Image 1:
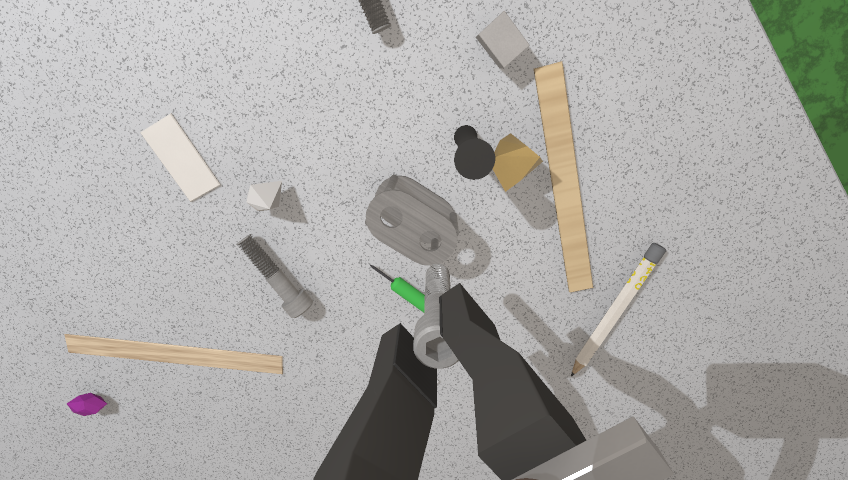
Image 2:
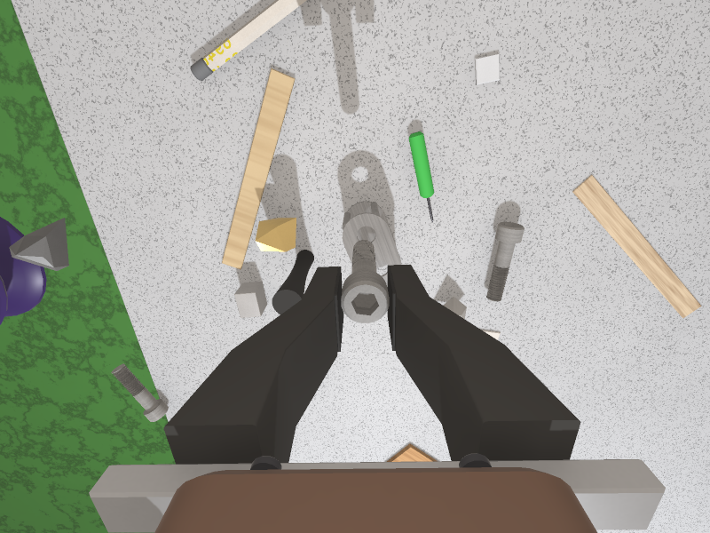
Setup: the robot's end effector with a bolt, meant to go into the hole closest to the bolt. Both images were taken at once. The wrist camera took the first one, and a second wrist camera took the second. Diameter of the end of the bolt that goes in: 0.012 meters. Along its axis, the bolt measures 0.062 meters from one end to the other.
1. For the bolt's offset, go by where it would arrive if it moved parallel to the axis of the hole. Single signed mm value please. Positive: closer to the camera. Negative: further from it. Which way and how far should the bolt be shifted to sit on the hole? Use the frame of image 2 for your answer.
-4.5
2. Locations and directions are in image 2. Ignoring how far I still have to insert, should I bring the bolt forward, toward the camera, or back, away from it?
I should bring it back.
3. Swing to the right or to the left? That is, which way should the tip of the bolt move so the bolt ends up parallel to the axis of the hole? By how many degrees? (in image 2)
0°
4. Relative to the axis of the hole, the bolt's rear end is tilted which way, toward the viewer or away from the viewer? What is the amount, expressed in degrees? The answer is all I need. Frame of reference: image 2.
toward, 1°
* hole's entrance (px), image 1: (430, 241)
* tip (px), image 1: (437, 273)
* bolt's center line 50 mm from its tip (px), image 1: (438, 330)
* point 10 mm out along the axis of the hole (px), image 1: (430, 247)
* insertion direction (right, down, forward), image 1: [0.04, -0.35, 0.93]
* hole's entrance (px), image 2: (366, 235)
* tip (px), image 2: (363, 249)
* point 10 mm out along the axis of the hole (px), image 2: (366, 240)
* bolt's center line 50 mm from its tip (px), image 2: (364, 289)
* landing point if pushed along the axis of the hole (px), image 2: (362, 229)
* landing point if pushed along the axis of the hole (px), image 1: (438, 244)
